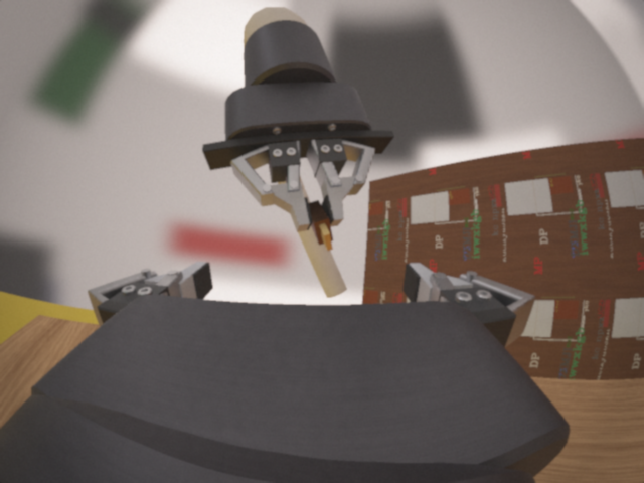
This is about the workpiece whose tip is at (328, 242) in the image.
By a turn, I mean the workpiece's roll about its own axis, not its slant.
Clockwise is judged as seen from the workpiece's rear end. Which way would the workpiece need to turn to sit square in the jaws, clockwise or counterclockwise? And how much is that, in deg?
11.7° counterclockwise

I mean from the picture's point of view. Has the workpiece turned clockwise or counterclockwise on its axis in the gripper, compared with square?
Counterclockwise

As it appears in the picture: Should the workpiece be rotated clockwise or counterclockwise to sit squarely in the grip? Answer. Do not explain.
Clockwise
